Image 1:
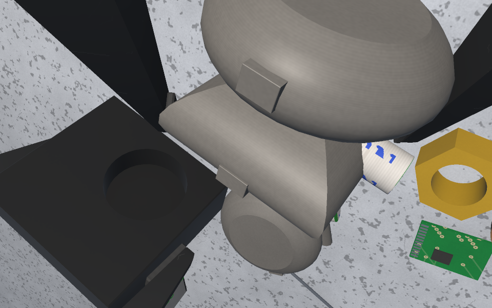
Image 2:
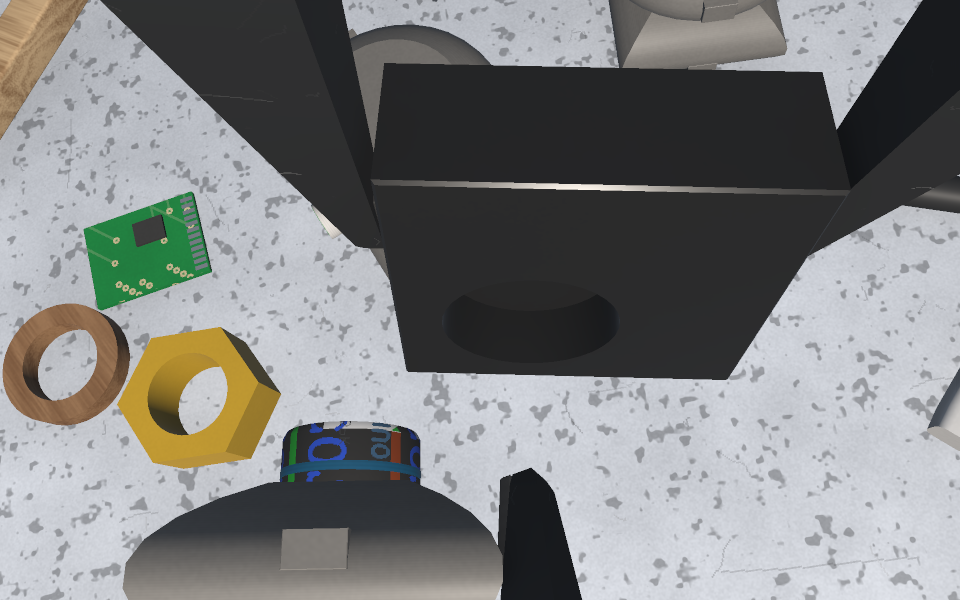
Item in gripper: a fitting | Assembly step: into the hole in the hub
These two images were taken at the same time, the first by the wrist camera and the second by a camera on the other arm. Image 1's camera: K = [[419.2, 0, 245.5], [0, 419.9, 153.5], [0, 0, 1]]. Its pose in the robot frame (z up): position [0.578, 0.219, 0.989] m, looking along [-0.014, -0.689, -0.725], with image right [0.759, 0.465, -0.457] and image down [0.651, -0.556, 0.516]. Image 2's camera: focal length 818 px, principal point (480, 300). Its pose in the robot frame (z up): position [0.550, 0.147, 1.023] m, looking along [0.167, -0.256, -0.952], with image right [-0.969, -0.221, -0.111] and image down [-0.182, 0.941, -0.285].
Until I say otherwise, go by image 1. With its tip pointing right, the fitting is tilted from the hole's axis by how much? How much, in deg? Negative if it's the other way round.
-2
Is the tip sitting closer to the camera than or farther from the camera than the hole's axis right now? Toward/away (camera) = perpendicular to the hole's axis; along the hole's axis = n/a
farther
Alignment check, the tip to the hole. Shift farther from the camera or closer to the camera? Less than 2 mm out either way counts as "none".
closer
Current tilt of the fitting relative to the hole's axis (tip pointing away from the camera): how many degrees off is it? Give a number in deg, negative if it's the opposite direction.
-8
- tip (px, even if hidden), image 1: (271, 171)
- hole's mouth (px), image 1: (146, 182)
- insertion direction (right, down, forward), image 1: [-0.18, 0.55, 0.81]
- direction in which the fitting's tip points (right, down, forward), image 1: [-0.23, 0.66, 0.72]
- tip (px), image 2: (352, 435)
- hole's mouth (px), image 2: (530, 325)
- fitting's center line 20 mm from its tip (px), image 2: (347, 576)
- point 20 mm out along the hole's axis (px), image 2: (530, 477)
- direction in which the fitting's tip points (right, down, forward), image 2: [-0.02, -0.93, 0.36]
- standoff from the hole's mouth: 7 mm
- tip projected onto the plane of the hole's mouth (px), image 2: (357, 391)
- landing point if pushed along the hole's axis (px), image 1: (265, 184)
